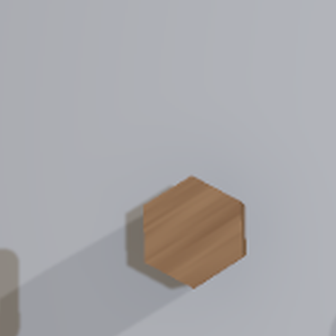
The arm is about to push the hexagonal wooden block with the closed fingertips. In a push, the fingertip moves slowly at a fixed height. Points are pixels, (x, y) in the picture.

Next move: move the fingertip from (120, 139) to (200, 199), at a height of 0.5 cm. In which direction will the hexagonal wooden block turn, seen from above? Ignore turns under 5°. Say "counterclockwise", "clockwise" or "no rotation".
clockwise
